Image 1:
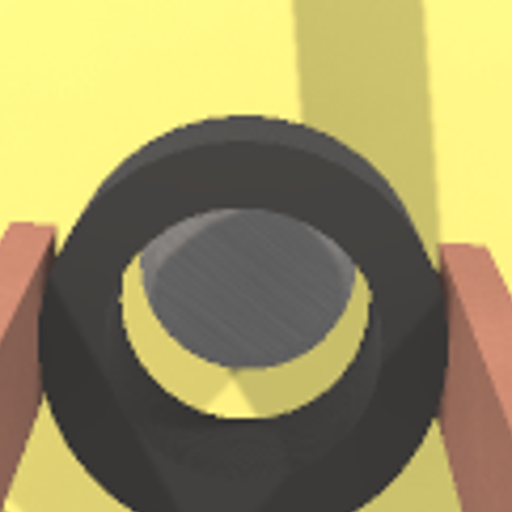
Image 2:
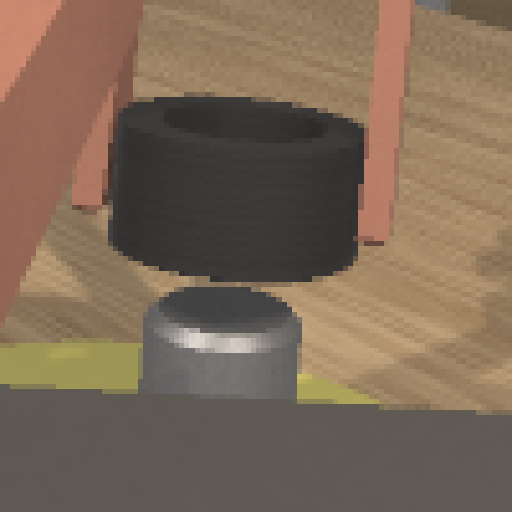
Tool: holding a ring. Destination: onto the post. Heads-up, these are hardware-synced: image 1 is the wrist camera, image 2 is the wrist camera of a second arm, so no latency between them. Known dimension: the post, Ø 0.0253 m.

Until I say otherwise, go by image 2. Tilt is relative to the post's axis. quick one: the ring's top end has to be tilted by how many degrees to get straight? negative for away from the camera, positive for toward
+3°
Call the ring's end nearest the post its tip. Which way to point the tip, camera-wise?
Away from the camera.
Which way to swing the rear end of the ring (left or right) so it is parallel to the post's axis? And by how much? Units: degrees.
0 deg
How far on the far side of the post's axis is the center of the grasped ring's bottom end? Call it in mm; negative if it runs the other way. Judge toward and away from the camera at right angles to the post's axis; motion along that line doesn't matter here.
+2.1
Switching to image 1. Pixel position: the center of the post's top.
(248, 264)
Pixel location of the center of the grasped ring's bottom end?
(245, 298)
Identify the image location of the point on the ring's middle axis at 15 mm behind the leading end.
(243, 333)
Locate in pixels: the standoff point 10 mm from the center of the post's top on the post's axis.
(247, 279)
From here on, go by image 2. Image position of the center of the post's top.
(224, 308)
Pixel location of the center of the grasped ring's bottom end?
(232, 245)
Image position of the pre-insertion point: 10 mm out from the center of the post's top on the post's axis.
(230, 247)
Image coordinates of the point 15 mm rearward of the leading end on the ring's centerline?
(241, 152)
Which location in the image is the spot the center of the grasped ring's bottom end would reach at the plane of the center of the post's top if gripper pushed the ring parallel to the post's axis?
(227, 303)
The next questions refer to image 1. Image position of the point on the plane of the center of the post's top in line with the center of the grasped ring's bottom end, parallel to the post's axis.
(246, 283)
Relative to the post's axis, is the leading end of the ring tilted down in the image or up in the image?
up
